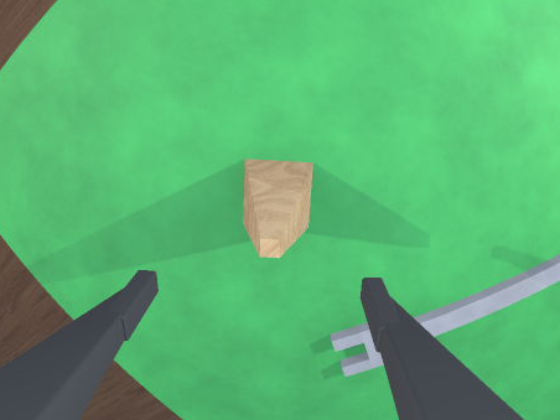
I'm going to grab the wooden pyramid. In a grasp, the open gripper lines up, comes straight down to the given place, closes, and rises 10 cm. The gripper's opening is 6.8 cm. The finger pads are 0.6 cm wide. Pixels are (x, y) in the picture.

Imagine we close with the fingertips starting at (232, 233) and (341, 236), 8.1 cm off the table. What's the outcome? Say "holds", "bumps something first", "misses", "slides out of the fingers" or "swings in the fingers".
holds
